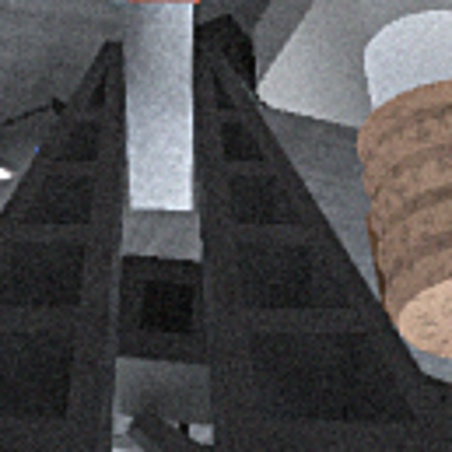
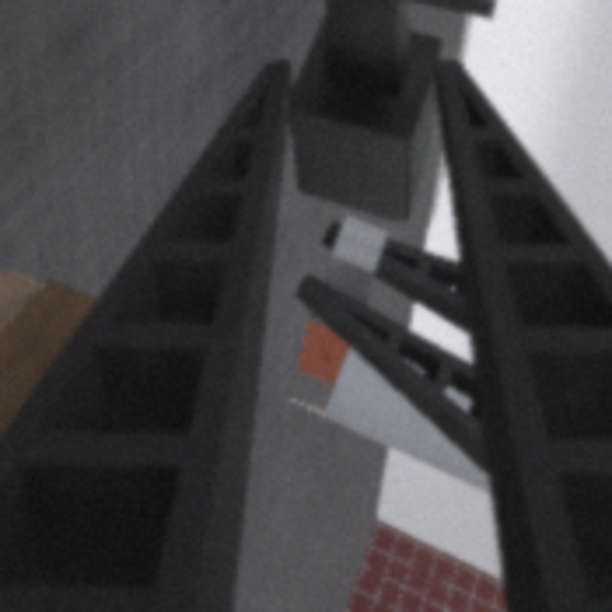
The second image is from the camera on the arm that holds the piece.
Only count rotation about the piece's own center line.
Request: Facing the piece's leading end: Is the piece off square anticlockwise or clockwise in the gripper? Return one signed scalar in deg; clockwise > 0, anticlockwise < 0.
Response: -18
